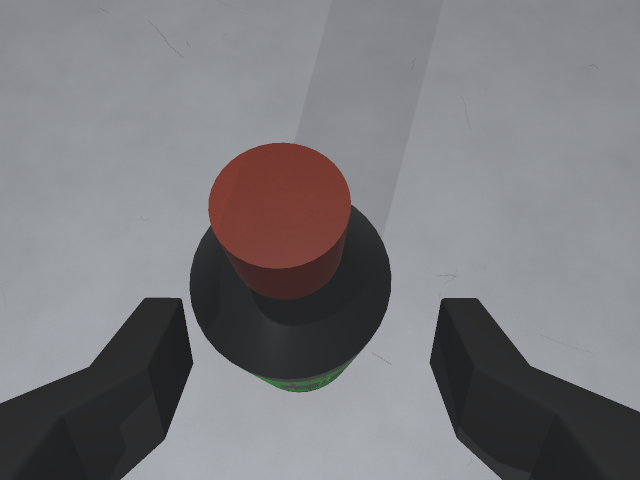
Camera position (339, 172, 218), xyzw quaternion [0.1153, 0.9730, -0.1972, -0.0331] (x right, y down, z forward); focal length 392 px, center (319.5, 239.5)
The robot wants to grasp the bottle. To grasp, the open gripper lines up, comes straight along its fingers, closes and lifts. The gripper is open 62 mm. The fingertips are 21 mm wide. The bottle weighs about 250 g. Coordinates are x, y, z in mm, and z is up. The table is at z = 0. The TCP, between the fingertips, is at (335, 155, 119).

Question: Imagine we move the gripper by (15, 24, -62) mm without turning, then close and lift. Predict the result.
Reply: The fingers miss it, and close on air.

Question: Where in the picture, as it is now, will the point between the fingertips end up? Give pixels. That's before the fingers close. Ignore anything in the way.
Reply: (286, 437)

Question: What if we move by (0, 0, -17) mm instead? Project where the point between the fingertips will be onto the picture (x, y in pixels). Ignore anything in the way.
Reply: (312, 343)

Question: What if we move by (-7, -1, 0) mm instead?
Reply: (337, 320)

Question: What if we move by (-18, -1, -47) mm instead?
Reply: (359, 340)

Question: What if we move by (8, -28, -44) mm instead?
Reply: (274, 284)

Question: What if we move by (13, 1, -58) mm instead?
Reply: (280, 368)

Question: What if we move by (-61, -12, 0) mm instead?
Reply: (513, 237)

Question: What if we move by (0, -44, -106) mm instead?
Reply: (294, 287)

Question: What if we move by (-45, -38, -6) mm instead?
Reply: (423, 183)
